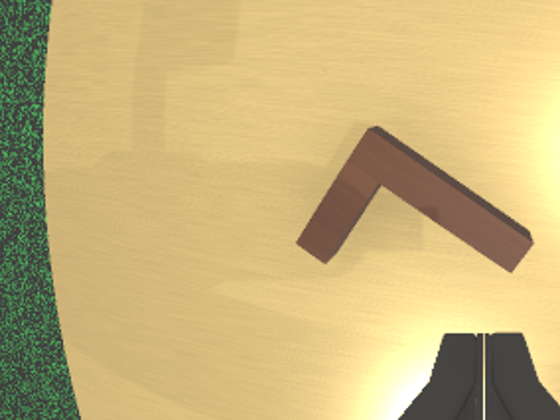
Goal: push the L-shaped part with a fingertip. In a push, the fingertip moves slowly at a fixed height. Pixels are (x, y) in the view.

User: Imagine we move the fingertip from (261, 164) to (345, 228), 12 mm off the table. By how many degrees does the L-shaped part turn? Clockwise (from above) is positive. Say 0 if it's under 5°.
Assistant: -23
